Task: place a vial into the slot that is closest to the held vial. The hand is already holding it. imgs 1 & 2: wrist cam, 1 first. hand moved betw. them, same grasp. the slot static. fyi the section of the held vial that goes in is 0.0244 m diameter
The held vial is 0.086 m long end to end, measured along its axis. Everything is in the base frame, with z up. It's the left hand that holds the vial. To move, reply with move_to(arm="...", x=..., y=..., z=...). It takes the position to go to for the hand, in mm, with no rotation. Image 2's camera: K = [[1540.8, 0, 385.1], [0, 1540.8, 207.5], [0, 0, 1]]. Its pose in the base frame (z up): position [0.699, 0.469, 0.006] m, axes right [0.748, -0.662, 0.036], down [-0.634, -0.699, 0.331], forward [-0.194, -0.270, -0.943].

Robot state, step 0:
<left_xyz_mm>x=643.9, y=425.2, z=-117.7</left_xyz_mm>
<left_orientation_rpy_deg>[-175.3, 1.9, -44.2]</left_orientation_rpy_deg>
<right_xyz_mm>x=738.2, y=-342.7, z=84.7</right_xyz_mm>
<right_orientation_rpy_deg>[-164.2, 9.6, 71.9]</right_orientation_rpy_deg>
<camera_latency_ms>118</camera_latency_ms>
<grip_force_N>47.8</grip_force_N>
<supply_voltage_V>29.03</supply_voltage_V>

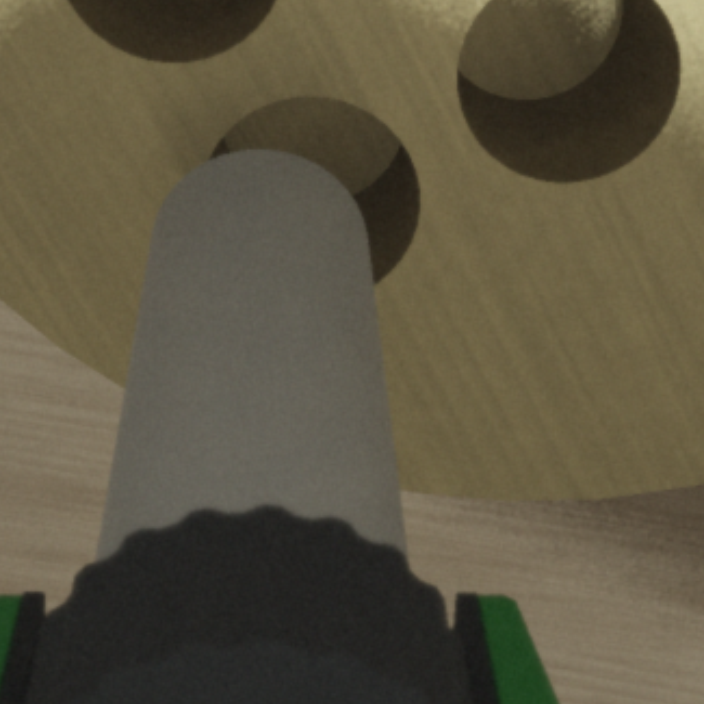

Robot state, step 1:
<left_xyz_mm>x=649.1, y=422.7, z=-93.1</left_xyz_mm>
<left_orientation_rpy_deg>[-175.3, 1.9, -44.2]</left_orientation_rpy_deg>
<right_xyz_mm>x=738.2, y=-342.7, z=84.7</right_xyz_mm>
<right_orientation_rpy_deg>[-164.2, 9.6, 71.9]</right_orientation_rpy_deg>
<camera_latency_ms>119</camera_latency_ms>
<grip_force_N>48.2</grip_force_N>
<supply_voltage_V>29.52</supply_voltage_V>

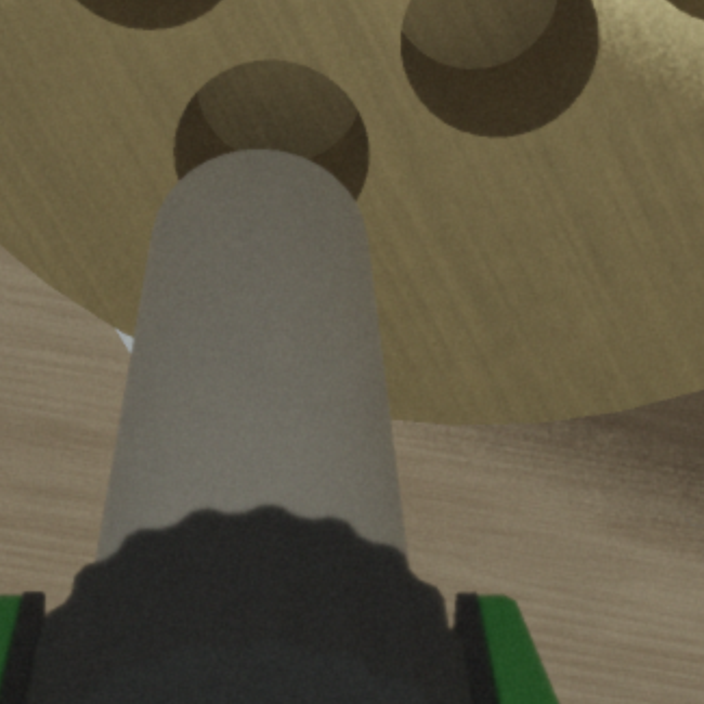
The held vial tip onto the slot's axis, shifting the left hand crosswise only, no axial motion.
move_to(arm="left", x=648.5, y=422.0, z=-93.1)

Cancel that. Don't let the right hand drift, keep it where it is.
move_to(arm="right", x=738.2, y=-342.7, z=84.7)
